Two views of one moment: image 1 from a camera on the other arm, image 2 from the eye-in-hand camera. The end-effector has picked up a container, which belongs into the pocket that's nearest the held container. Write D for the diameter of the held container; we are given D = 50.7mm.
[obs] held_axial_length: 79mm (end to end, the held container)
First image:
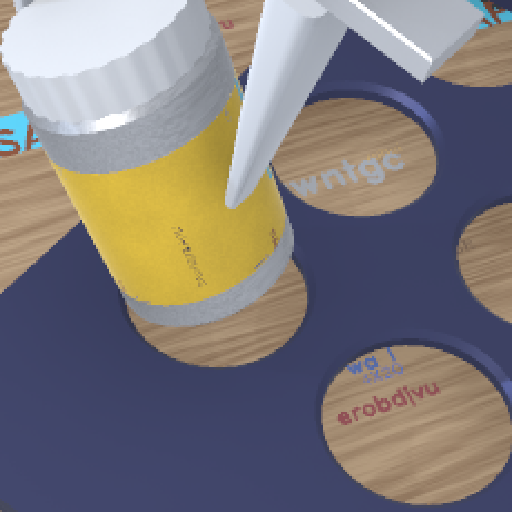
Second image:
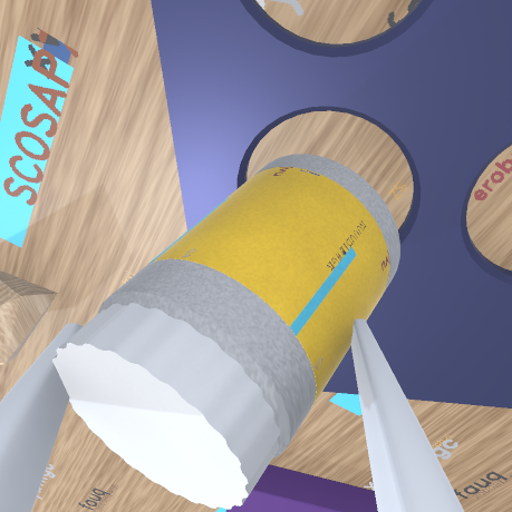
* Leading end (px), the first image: x=208, y=265
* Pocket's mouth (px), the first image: x=217, y=286
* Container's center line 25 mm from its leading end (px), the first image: x=178, y=196
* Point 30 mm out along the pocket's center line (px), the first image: x=217, y=217
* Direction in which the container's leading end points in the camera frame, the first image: [0.30, 0.58, 0.75]
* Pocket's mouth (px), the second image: x=327, y=198
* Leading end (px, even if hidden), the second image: x=322, y=230
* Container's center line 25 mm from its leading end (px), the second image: x=281, y=278
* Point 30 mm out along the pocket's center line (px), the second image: x=317, y=250
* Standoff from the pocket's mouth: 13.3 mm
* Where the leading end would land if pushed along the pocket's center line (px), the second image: x=326, y=209
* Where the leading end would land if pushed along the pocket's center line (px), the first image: x=209, y=294
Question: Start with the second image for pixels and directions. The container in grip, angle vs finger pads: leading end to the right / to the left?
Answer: Right
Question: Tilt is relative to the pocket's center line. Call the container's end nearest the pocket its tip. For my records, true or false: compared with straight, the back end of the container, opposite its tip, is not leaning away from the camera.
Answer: False
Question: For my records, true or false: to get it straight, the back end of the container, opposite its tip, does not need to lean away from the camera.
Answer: True
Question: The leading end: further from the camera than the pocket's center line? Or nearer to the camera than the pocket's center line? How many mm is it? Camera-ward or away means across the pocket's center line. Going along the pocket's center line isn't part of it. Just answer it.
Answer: 3.7 mm further
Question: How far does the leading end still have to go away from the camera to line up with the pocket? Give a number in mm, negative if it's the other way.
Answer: -3.7
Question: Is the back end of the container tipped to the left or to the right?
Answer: left
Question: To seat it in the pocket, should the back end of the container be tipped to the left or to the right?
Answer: right
